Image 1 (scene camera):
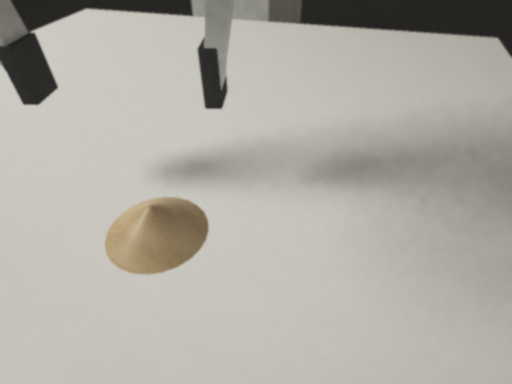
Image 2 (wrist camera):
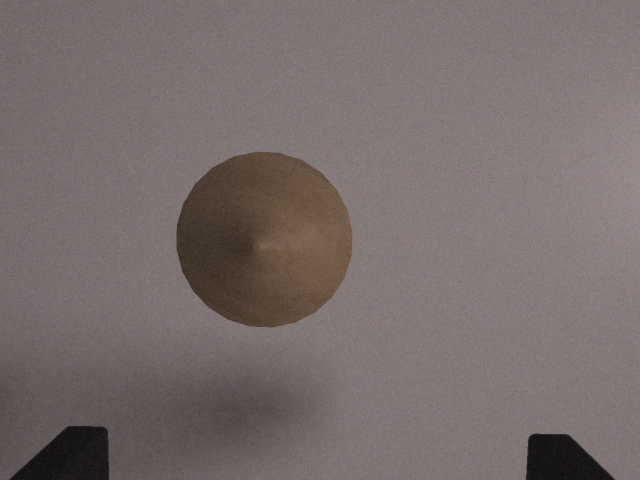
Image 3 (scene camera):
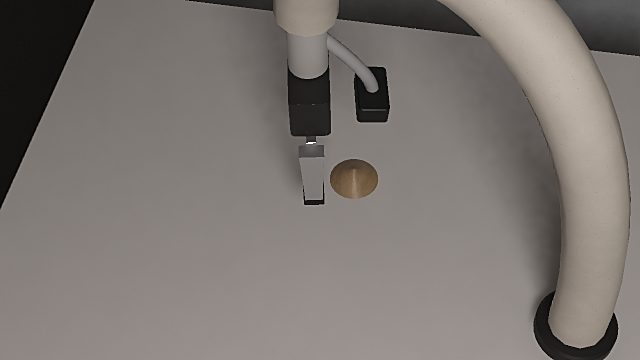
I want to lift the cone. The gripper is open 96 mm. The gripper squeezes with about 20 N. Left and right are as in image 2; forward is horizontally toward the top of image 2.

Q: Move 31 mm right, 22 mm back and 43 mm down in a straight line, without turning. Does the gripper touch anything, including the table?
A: No
